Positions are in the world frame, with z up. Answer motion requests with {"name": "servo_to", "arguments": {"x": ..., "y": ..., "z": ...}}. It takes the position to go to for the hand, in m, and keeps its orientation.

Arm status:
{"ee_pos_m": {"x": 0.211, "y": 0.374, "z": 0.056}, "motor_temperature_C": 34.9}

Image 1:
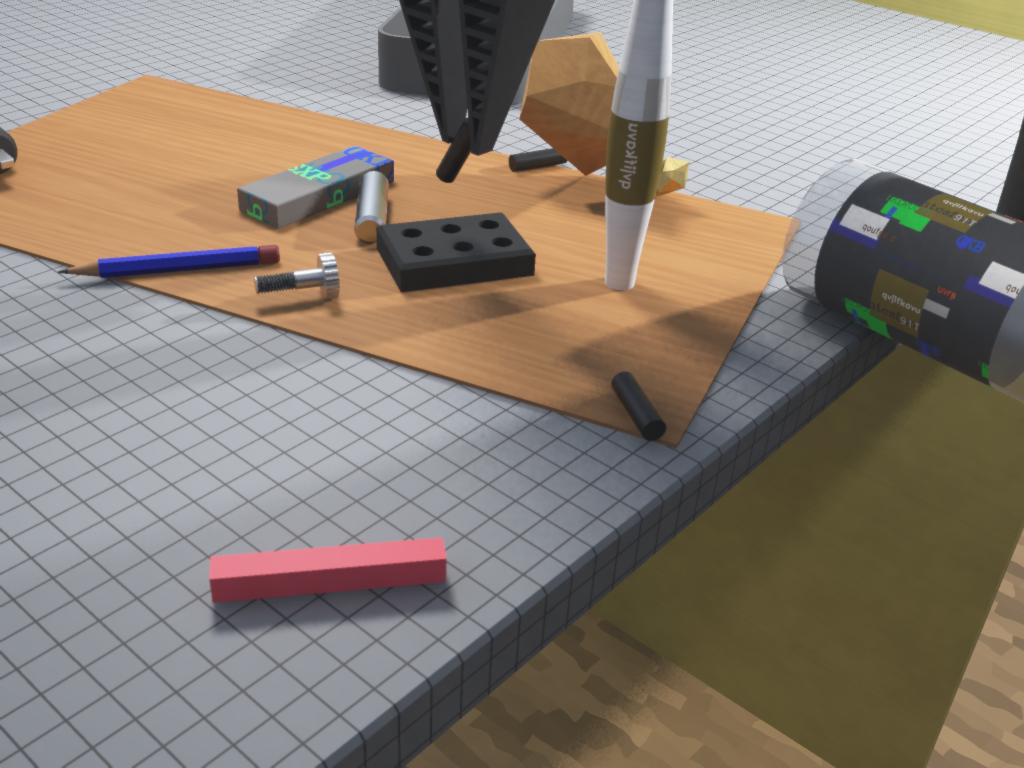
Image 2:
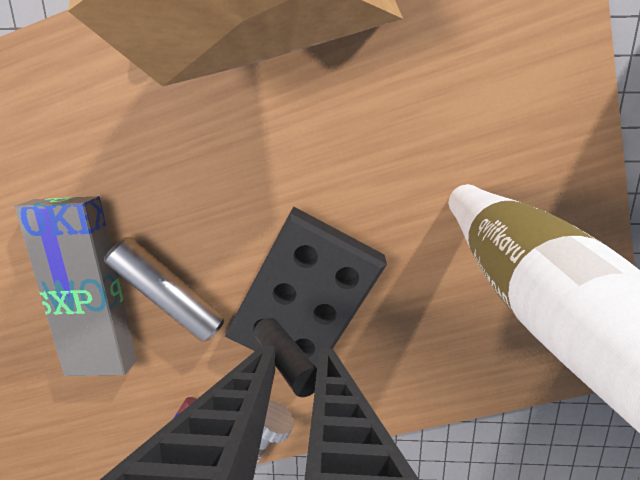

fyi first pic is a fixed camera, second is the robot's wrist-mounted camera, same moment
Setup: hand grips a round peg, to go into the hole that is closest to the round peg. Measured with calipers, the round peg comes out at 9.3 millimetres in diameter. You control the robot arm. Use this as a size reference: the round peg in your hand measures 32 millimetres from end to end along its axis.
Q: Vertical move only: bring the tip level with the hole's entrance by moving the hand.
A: {"name": "servo_to", "arguments": {"x": 0.211, "y": 0.374, "z": 0.030}}

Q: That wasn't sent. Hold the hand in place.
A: {"name": "servo_to", "arguments": {"x": 0.211, "y": 0.374, "z": 0.056}}
